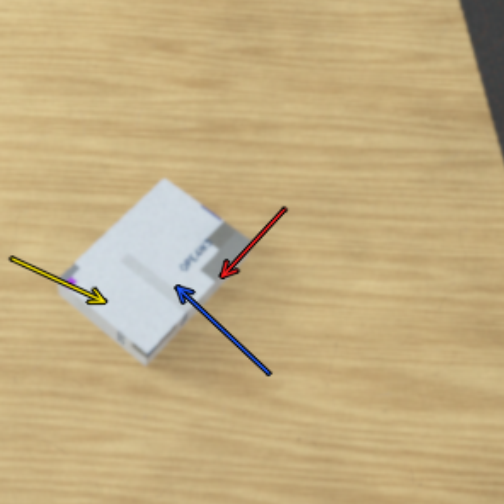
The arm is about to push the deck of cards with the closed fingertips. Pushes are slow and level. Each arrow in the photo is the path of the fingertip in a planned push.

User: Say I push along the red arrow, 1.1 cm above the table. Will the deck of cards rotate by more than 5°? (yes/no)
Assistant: yes
